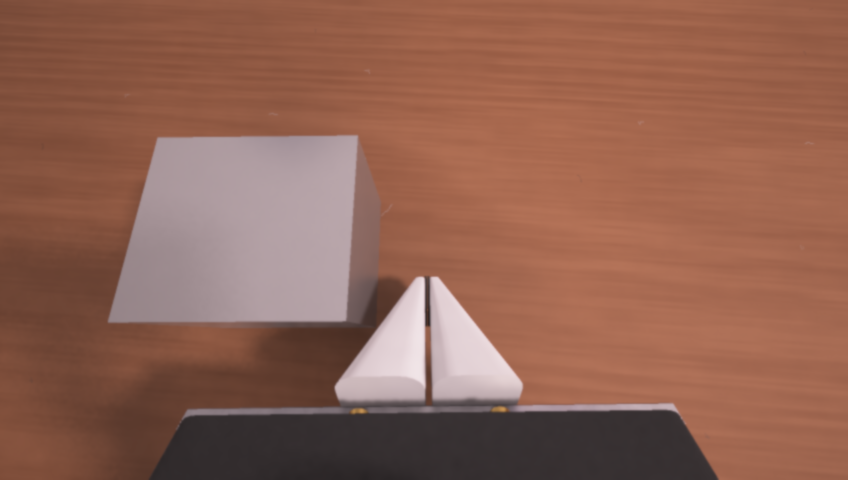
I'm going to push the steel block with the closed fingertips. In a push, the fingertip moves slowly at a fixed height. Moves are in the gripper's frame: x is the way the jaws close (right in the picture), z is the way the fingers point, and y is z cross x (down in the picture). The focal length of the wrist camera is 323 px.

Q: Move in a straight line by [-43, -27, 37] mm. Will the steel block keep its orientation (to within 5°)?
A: No.

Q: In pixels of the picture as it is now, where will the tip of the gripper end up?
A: [326, 180]
